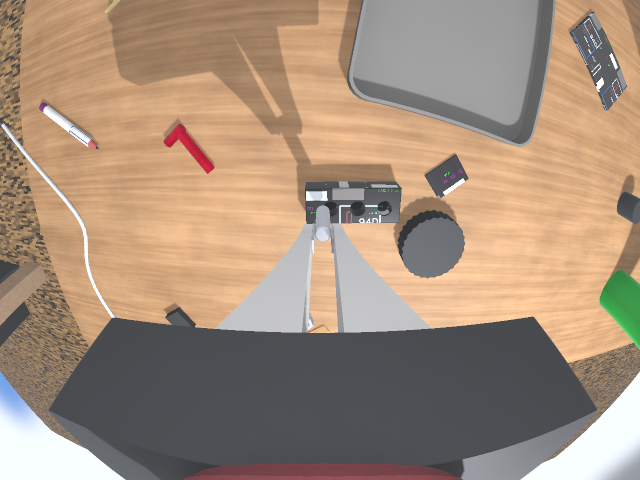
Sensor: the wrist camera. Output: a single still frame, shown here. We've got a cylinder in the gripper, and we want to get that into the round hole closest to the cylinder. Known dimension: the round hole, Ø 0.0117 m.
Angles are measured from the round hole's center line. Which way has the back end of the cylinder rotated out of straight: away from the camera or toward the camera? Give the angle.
Toward the camera, 4°
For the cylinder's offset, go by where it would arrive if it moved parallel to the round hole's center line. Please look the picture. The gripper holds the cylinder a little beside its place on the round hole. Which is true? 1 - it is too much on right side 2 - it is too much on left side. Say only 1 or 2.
2
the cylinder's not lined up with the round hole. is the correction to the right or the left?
to the right
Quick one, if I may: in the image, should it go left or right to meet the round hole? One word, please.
right
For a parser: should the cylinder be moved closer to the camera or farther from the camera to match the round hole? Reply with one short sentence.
It should be moved farther from the camera.
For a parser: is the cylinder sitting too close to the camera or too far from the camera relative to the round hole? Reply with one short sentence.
It is too close to the camera.
